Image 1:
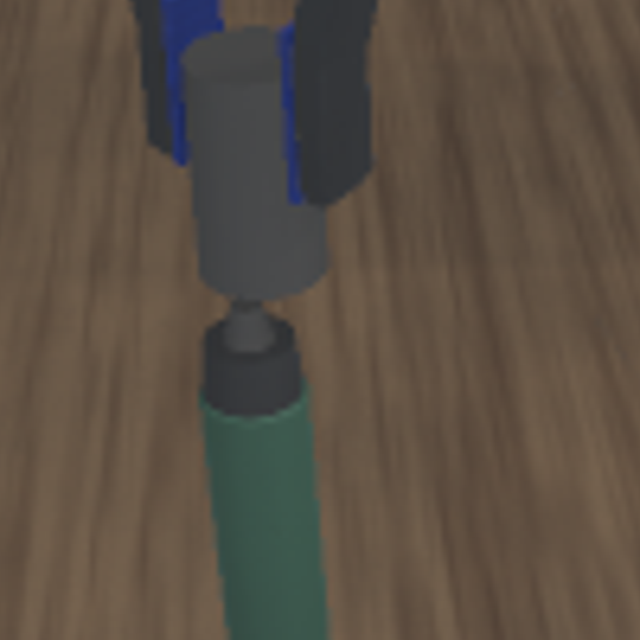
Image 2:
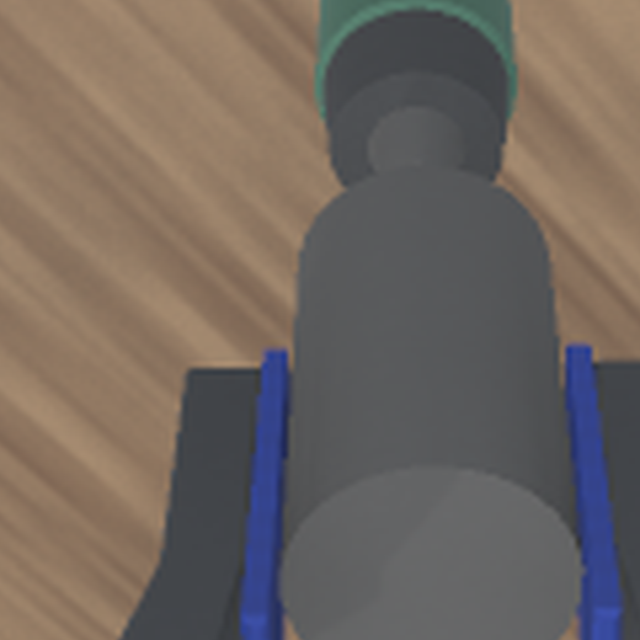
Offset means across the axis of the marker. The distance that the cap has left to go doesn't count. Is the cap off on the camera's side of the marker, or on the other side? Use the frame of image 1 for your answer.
the other side
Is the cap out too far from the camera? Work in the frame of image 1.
Yes
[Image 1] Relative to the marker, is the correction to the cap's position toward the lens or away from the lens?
Toward the lens
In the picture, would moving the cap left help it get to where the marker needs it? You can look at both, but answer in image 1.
Yes
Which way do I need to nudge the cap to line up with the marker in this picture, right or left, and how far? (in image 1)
Left, 2.6 mm
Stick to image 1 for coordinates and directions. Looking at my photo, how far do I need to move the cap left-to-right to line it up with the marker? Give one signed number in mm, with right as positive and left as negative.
-2.6 mm
